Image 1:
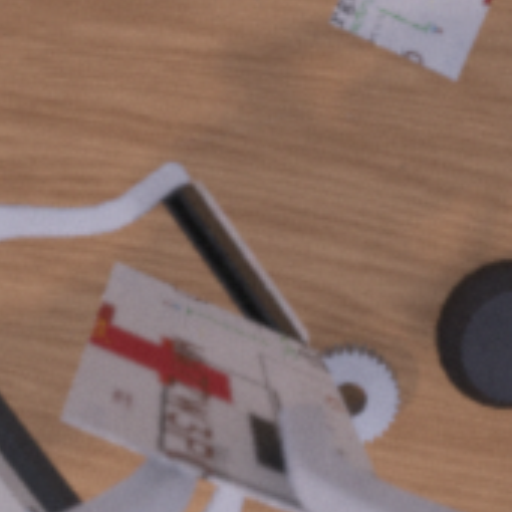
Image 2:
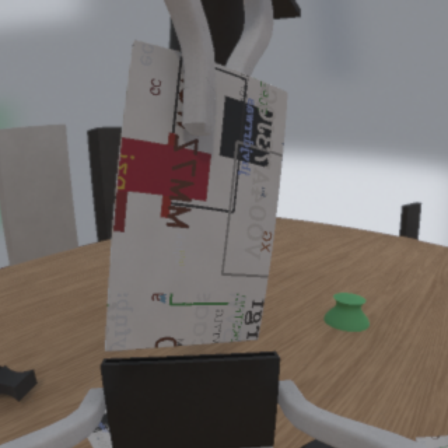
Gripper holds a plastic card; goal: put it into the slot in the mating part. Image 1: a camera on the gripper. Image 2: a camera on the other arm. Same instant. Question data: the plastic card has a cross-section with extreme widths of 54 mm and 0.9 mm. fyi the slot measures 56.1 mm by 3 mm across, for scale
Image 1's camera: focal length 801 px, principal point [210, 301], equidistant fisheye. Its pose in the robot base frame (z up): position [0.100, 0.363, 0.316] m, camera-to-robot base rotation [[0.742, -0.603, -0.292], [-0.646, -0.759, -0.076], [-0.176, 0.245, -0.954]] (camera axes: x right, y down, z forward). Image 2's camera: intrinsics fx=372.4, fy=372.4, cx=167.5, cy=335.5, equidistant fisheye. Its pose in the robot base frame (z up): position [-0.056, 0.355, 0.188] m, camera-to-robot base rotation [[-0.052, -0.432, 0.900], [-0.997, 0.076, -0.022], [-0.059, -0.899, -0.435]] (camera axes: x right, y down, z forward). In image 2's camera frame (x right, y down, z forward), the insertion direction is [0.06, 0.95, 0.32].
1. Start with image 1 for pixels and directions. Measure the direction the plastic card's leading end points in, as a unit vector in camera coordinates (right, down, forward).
[-0.03, -0.28, 0.96]
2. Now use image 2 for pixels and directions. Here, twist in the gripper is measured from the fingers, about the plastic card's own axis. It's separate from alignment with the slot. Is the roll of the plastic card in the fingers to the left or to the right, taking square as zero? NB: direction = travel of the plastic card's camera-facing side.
Left
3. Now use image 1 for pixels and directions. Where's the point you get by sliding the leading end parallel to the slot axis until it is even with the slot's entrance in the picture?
[221, 304]
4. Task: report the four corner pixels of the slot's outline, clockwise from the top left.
[167, 201], [177, 193], [309, 379], [299, 386]
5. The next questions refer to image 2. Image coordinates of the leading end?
[190, 344]
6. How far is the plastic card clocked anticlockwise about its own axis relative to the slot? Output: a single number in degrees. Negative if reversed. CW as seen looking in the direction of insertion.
+29
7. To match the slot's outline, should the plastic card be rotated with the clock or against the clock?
with
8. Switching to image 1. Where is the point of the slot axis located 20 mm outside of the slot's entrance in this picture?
[235, 305]
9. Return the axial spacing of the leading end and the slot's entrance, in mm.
6
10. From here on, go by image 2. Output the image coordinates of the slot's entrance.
[190, 357]
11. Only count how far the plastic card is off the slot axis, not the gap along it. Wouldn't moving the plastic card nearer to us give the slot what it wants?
No
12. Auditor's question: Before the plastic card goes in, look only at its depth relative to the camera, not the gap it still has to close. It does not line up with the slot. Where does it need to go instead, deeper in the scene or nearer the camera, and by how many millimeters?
Deeper in the scene, 5 mm
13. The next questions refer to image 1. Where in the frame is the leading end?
[219, 309]
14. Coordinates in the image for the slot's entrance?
[239, 291]
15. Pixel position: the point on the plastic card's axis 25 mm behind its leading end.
[224, 344]
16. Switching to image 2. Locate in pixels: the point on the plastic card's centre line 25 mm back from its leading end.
[199, 263]
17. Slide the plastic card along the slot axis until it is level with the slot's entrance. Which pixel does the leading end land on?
[190, 364]
